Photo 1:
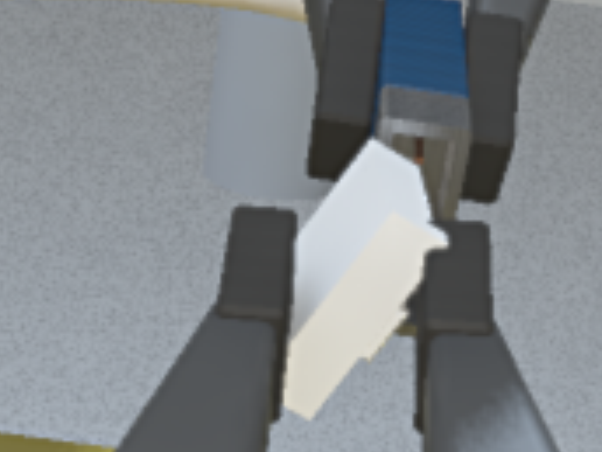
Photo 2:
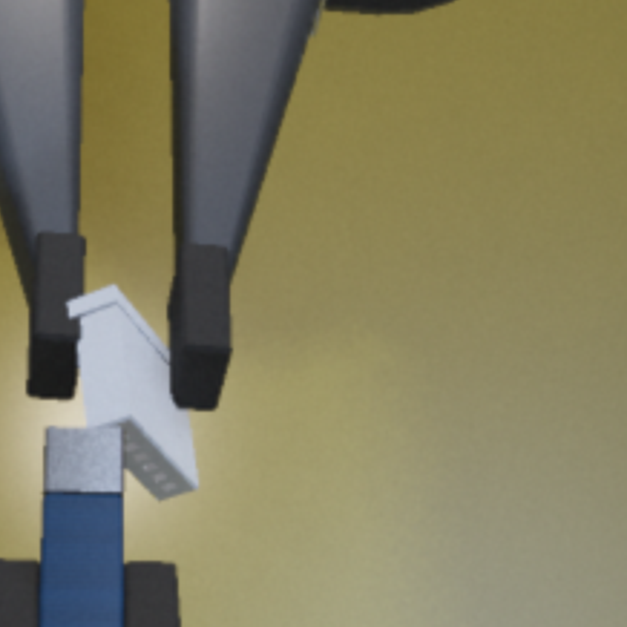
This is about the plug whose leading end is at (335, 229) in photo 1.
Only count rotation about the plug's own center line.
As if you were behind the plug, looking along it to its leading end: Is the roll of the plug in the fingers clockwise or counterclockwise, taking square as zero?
Clockwise
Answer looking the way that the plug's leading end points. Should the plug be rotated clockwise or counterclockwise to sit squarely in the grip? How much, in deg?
32° counterclockwise
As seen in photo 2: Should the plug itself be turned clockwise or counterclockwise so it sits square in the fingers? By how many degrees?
32° clockwise
